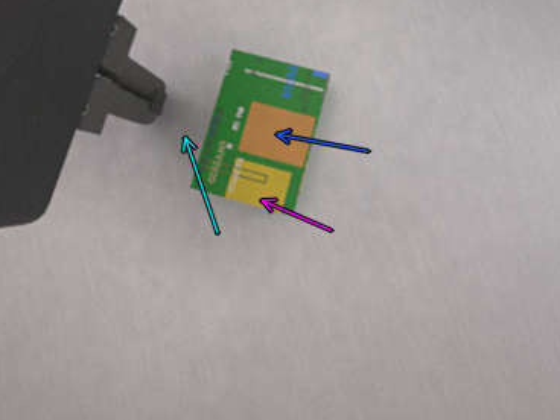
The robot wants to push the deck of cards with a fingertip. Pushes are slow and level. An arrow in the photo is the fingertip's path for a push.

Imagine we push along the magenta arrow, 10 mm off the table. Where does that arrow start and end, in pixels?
From (331, 230) to (262, 200)

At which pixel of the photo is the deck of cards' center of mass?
(263, 131)

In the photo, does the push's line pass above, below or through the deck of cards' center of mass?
Below it

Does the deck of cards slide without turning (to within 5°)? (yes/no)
no
